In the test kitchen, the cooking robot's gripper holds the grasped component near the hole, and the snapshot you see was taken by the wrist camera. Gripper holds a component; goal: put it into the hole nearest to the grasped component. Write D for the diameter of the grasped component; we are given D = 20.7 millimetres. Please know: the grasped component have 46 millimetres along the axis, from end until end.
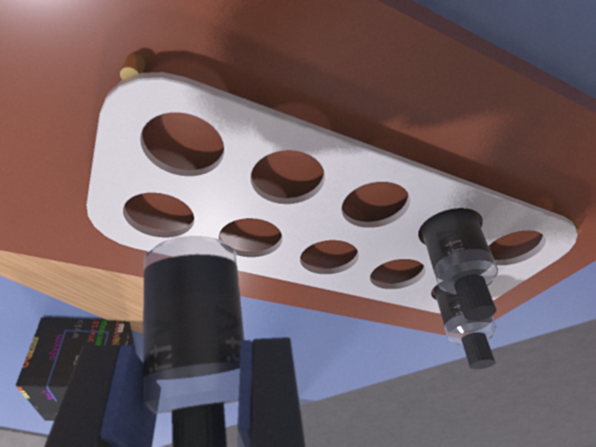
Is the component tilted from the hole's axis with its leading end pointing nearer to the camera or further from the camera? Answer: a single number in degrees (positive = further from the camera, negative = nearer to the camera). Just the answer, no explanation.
-13
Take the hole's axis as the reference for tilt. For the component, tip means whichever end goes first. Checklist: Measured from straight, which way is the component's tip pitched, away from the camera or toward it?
The tip is pitched 13° toward the camera.
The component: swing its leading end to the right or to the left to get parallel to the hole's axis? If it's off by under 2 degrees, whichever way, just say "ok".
right
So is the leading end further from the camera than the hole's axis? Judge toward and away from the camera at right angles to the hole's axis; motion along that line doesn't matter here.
no
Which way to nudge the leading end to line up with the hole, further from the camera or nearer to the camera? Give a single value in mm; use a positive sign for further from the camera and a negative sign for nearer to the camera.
+4
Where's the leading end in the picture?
(190, 250)
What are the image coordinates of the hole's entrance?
(183, 146)
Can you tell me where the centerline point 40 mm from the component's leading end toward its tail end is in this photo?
(199, 440)
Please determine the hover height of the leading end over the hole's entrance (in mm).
40 mm
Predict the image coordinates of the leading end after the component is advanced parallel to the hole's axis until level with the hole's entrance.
(206, 139)
